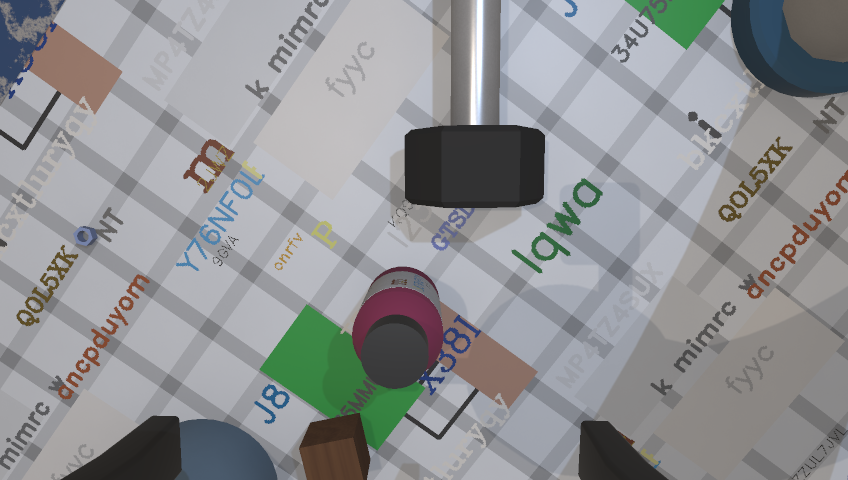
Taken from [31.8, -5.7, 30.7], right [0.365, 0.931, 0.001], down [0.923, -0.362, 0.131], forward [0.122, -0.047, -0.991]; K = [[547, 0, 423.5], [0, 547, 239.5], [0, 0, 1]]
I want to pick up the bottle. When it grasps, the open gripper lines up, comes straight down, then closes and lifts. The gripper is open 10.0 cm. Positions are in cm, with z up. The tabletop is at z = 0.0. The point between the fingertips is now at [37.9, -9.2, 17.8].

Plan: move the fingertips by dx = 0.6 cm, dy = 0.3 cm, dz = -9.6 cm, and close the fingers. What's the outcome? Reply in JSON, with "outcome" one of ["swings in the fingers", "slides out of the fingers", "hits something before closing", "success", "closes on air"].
{"outcome": "success"}
